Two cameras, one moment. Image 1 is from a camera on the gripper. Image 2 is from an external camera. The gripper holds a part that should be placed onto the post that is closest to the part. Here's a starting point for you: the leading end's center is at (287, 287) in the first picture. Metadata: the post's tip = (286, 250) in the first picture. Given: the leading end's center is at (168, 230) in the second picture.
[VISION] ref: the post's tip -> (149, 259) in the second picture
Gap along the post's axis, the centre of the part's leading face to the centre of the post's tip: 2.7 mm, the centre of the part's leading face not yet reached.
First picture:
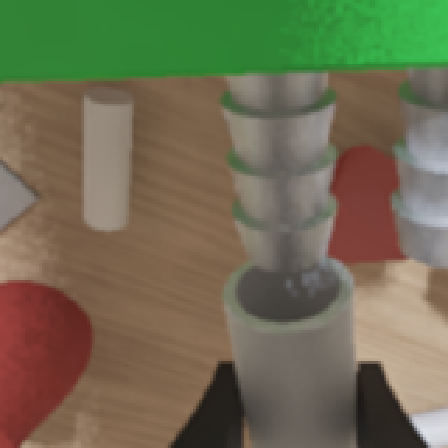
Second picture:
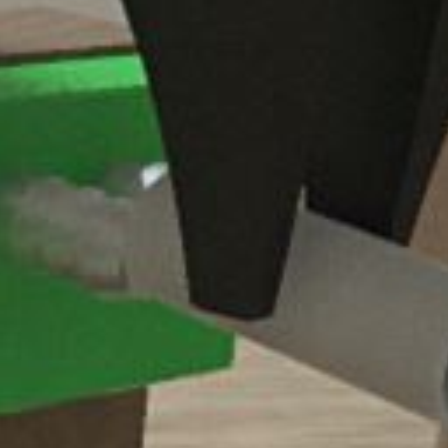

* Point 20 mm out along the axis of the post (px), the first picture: (293, 370)
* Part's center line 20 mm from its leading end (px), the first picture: (299, 396)
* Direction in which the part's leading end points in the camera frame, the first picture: [-0.07, -0.73, -0.68]
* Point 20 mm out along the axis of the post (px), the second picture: (267, 298)
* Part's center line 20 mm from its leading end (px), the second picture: (291, 281)
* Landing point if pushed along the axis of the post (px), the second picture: (153, 226)
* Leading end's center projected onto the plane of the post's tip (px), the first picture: (286, 268)

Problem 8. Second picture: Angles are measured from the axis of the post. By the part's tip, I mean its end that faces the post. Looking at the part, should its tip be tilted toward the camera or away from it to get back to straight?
away

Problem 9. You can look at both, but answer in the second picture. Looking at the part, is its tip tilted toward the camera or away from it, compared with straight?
toward

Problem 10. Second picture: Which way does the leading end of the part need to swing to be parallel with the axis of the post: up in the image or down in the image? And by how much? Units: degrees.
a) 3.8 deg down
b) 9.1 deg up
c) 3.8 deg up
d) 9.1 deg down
a

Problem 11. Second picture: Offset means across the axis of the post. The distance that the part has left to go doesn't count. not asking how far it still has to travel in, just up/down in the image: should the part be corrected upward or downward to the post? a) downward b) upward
a

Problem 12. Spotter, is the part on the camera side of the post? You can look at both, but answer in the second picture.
Yes

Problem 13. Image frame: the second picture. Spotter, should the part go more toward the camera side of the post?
No

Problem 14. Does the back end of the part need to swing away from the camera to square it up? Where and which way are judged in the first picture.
No

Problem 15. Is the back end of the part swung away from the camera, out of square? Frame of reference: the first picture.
Yes
